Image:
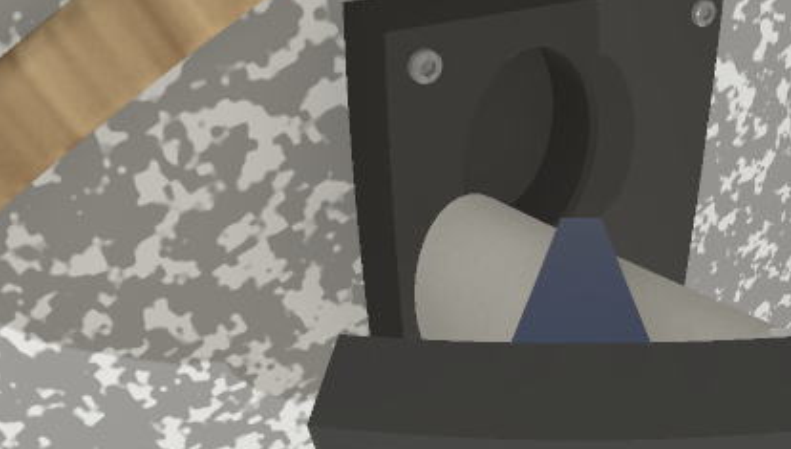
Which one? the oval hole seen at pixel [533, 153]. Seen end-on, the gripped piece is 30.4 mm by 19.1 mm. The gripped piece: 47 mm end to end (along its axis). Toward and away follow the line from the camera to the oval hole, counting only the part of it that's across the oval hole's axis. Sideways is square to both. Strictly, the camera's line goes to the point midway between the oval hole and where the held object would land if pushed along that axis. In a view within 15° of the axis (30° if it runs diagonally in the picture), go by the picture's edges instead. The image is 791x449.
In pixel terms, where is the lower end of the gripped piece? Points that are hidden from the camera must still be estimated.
(471, 292)

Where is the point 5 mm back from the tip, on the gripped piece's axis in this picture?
(493, 306)

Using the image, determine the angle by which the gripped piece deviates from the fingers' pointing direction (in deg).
45°

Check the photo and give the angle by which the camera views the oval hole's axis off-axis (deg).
43°

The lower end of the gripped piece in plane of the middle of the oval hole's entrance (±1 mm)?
No

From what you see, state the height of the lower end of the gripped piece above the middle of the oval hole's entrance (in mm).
14.9 mm

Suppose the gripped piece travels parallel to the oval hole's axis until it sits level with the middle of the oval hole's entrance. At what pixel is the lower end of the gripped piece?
(421, 239)

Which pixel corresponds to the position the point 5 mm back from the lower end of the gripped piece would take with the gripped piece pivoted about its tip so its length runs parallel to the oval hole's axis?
(490, 312)

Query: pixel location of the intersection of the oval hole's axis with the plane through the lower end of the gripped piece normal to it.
(592, 195)

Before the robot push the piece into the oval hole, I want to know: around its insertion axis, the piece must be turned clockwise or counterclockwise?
Clockwise

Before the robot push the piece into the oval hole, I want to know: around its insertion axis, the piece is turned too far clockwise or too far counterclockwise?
Too far counterclockwise

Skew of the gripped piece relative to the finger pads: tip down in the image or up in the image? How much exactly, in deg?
Down, 7°

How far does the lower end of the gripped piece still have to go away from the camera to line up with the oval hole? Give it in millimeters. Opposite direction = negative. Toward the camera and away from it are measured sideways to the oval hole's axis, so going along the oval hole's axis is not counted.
5.7

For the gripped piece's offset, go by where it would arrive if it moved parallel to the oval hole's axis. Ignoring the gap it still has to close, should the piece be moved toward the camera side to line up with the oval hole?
No

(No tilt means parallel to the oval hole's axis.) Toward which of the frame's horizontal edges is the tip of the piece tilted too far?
Toward the bottom edge

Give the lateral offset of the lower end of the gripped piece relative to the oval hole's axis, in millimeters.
22.1 mm
